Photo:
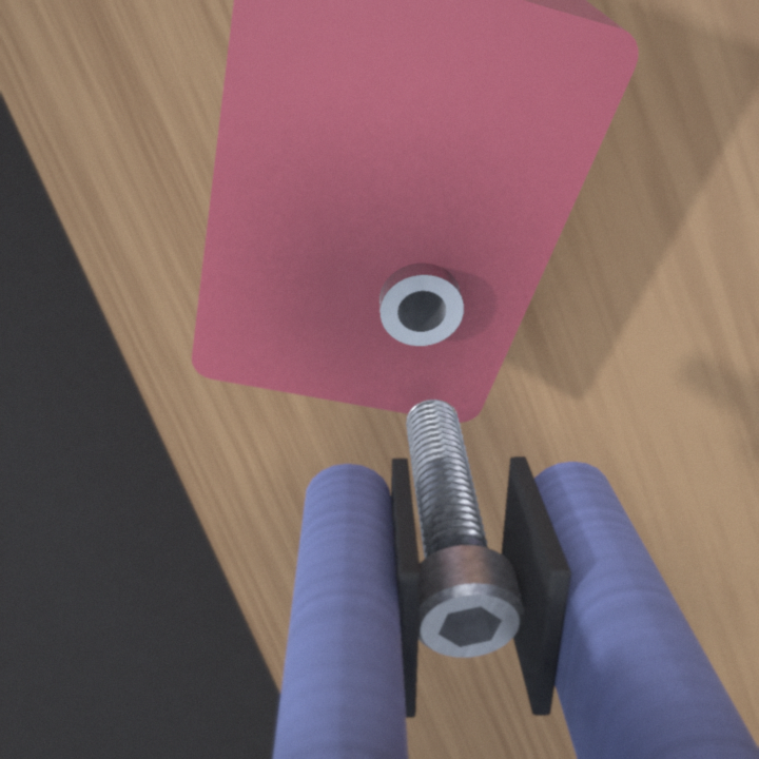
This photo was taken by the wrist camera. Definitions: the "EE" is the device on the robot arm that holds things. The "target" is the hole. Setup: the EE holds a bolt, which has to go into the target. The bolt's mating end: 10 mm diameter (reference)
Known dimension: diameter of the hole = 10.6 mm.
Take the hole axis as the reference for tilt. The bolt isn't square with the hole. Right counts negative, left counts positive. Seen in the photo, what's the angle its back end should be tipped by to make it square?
2°
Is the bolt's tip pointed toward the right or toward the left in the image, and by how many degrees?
Toward the left, 2°
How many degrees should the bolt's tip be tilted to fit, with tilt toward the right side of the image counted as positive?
2°
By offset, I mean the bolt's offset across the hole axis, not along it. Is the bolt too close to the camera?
No.
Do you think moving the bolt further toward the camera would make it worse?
No
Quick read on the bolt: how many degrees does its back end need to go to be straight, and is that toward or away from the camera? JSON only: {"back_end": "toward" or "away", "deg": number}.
{"back_end": "away", "deg": 4}
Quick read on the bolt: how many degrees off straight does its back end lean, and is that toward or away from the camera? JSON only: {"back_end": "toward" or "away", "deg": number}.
{"back_end": "toward", "deg": 4}
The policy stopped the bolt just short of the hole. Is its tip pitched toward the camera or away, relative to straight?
Its tip is pitched away from the camera.
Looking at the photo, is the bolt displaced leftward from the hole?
Yes
